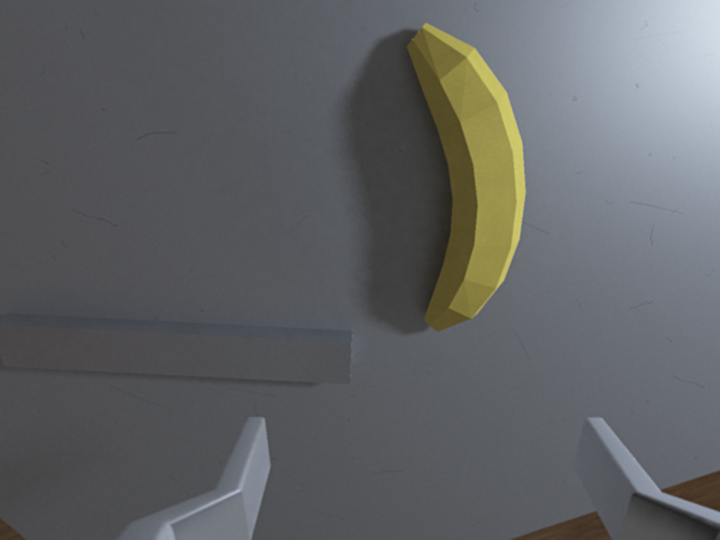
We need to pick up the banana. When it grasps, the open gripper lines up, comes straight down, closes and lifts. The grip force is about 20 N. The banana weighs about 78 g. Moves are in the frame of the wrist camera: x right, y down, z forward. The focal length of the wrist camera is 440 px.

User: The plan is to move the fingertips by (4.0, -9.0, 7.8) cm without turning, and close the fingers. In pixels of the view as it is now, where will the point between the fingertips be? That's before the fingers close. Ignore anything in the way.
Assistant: (481, 194)

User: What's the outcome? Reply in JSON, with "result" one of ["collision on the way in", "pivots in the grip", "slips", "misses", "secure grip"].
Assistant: {"result": "secure grip"}
